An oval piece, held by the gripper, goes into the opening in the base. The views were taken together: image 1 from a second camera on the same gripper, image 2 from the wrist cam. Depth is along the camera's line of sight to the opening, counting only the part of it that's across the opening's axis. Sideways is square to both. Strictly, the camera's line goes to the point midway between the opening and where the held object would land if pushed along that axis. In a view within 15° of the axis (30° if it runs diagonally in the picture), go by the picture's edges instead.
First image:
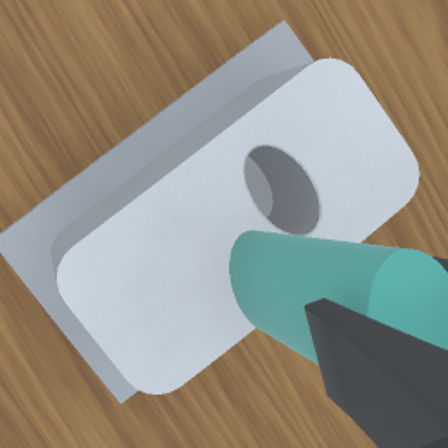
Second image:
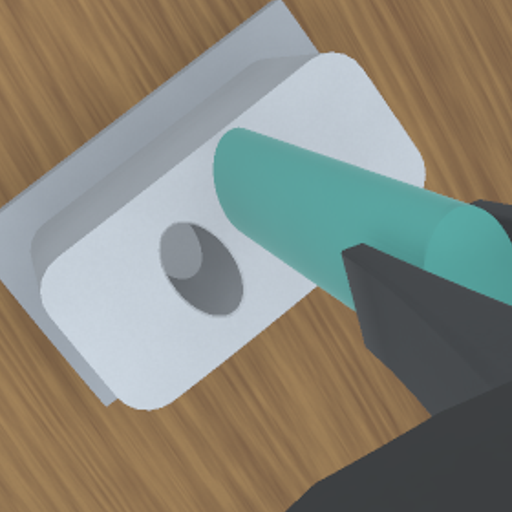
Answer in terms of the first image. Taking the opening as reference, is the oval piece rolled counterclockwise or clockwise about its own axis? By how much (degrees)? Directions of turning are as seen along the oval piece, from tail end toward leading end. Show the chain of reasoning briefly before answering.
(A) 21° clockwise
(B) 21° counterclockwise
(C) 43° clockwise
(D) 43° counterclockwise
Across its leading end, its midline runs from (247, 231) to (276, 330)
Matched to the opening, that would run from (231, 240) to (292, 321)
So it's rolled about 21° clockwise
Answer: A

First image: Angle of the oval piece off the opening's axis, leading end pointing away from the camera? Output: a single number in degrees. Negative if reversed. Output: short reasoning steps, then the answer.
If it were straight, the oval piece would be seen about 17° from end-on
It's seen about 14° from end-on
Its tail end leans 17 - 14 = 3° toward the camera, so its leading end points away from the camera
Answer: 3

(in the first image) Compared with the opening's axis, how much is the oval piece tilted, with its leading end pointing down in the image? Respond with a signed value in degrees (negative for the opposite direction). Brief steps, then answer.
Leading end at (262, 281)
30 mm back along its center line: (296, 294)
If it were straight, that would be at (301, 302)
The difference has a component of 6.6 px up in the image
At about 5.06 px/mm, that's 6.6 / 5.06 = 1.3 mm
Its tail end leans asin(1.3 / 30) = 2° that way, so its leading end points down in the image
Answer: 2

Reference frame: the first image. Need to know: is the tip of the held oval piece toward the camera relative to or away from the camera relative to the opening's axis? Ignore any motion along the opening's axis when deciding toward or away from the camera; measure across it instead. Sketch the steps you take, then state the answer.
The first image: leading end at (262, 281), opening at (283, 191)
The second image: leading end at (247, 183), opening at (202, 270)
Let g be the gap along the axis, d the offset away from the first image's camera, and s the offset downward in the first image
s ≈ 21.8 mm
In the first image it looks -1.7 mm out along the axis: 0.29 g + 0.94 d - 0.17 s = -1.7
In the second image it looks -4.9 mm out along the axis: 0.29 g - 0.88 d - 0.38 s = -4.9
Solving: g = 9.4 mm, d = -0.8 mm
Answer: Toward
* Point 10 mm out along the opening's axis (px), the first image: (295, 192)
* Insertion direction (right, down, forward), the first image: [-0.13, 0.00, 0.99]
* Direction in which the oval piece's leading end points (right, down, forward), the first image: [-0.09, 0.06, 0.99]
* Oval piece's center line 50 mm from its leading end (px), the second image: (340, 230)
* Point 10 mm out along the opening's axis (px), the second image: (213, 279)
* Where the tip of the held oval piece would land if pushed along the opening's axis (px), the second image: (236, 178)
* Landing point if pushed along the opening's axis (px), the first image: (252, 276)
